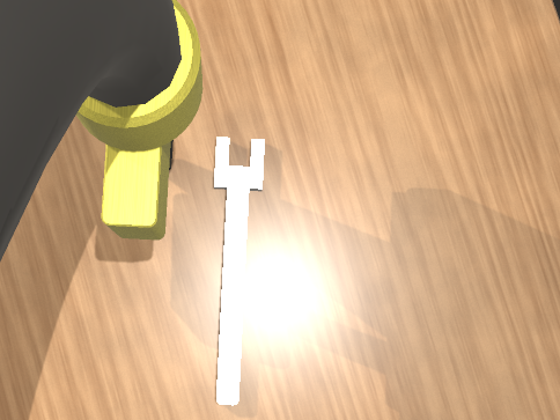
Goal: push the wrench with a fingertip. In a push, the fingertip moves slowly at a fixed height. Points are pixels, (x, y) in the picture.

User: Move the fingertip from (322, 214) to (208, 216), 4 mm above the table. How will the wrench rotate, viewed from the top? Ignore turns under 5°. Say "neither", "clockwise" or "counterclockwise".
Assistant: counterclockwise
